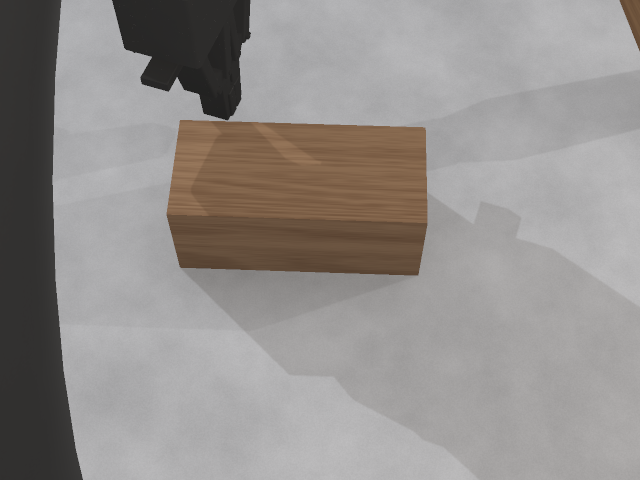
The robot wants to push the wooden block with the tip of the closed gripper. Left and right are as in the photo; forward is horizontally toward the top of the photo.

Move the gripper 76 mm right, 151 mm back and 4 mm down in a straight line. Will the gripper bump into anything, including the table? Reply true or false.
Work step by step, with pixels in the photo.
Path of the gripper's tip: (222, 103) to (353, 334)
Height above the table: 24 mm to 20 mm
After 18 mm, a finger hits the wooden block at (230, 121).
Answer: true
